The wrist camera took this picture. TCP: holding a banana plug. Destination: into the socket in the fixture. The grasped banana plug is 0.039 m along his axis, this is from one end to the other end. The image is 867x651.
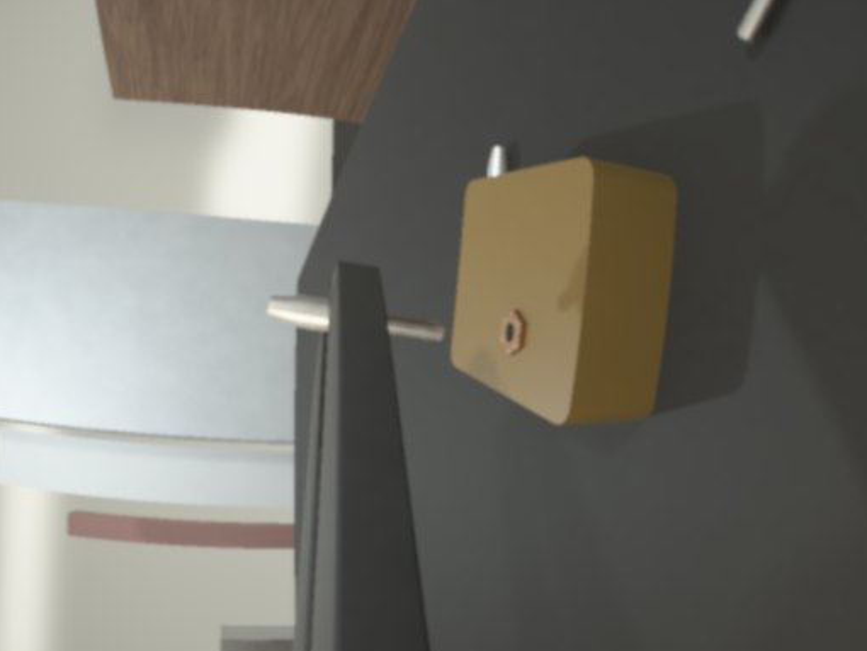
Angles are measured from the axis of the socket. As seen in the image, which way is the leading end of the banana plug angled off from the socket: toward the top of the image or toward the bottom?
bottom
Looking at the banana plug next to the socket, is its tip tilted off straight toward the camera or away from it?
Its tip is tilted off toward the camera.
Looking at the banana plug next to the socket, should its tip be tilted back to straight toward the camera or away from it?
Its tip should be tilted back away from the camera.
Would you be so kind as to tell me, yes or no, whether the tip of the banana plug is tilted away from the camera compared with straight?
No
